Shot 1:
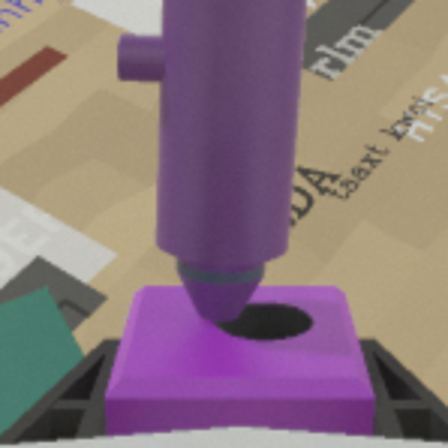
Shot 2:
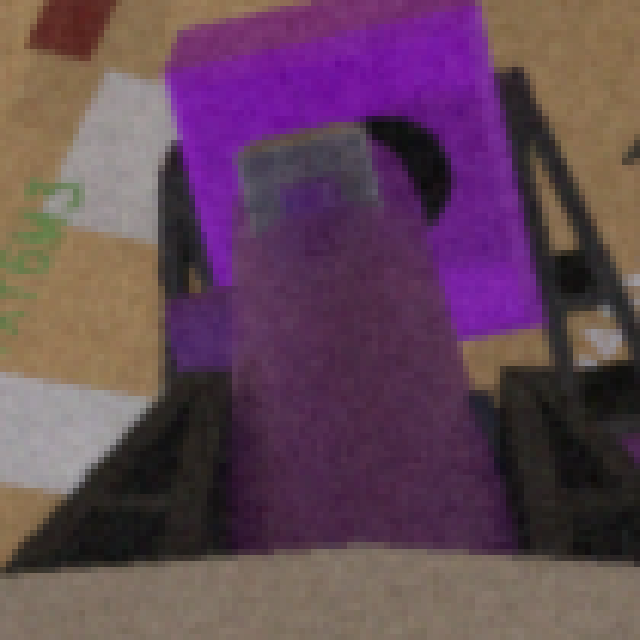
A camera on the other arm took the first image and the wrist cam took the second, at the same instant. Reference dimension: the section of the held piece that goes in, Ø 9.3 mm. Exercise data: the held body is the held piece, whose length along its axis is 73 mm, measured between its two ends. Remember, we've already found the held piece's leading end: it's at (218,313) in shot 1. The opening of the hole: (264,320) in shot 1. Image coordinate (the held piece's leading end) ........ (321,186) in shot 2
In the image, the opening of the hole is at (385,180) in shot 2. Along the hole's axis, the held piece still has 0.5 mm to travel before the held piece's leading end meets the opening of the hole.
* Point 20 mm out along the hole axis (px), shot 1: (265,132)
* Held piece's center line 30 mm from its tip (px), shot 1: (233,23)
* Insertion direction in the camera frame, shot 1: [0.00, 0.95, 0.33]
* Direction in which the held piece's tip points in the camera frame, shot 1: [-0.06, 0.94, 0.34]
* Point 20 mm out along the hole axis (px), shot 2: (389,268)
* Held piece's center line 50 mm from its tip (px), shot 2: (359,471)
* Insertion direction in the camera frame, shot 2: [0.02, -0.30, 0.95]
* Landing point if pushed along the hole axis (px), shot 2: (321,184)
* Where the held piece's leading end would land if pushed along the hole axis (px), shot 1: (218,318)
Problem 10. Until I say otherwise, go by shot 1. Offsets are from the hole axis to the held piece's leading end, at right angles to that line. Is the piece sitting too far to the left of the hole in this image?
Yes
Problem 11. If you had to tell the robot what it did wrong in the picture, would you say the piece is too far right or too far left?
I'd say it's too far left.
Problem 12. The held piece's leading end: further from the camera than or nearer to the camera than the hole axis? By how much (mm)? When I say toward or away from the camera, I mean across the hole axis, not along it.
Further, 1 mm
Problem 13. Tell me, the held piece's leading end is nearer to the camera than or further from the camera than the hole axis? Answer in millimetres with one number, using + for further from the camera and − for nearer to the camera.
1
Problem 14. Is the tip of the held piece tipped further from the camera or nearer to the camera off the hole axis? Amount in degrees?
Further, 1 degree
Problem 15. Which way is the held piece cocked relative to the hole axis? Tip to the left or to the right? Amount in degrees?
Left, 3 degrees
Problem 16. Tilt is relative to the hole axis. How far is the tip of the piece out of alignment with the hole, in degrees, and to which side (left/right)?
3 degrees, left
